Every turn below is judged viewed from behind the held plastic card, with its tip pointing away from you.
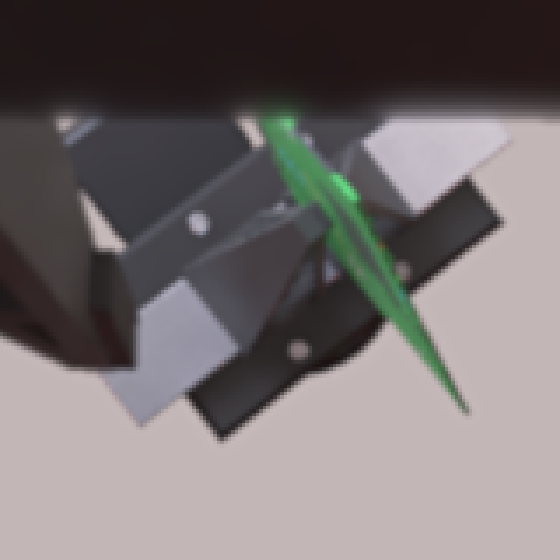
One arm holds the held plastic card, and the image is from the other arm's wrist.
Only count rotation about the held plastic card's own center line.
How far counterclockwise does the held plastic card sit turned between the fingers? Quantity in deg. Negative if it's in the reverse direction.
4
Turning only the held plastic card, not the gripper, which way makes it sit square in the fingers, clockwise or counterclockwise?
clockwise
